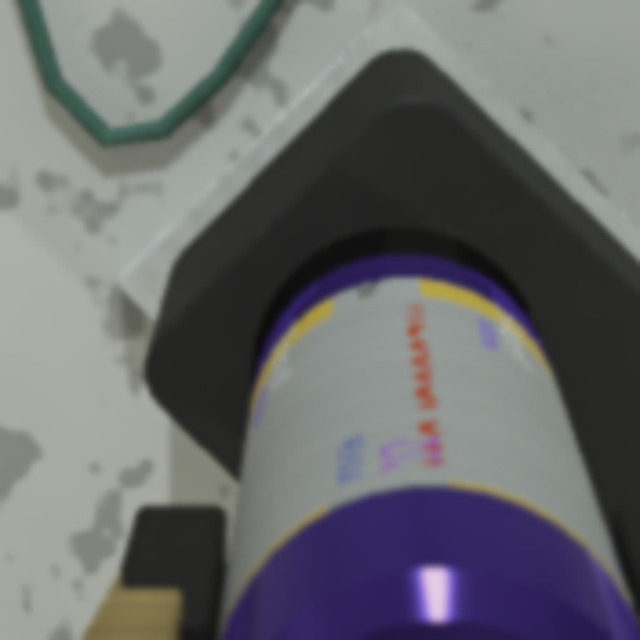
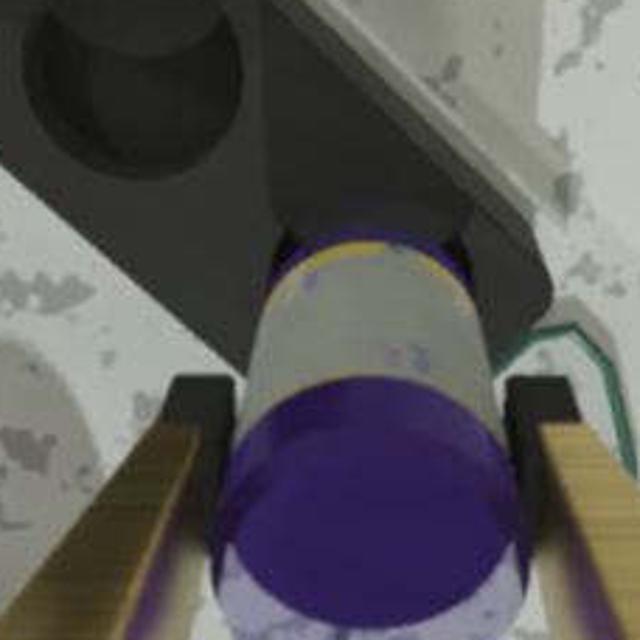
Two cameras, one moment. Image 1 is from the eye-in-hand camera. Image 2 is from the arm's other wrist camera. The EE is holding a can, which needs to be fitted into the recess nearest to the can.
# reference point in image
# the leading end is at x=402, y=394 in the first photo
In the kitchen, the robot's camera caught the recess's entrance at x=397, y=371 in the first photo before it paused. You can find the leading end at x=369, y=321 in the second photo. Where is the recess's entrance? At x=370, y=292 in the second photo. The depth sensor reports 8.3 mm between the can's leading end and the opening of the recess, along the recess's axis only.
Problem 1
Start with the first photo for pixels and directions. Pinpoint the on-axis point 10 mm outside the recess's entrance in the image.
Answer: x=403, y=414
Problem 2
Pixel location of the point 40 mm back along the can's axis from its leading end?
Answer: x=424, y=626
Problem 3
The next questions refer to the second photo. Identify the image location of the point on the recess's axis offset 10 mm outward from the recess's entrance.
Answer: x=369, y=317
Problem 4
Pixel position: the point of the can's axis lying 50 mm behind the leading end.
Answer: x=369, y=514
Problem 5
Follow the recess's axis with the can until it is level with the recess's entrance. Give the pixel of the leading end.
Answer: x=370, y=300
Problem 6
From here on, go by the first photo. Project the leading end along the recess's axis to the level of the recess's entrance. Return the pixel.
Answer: x=398, y=360
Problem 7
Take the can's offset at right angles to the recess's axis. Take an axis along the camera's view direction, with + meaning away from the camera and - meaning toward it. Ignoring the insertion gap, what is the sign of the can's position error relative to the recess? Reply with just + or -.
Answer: -
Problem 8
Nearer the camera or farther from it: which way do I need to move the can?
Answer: Farther from it.
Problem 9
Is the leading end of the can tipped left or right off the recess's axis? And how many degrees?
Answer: Right, 1 degree
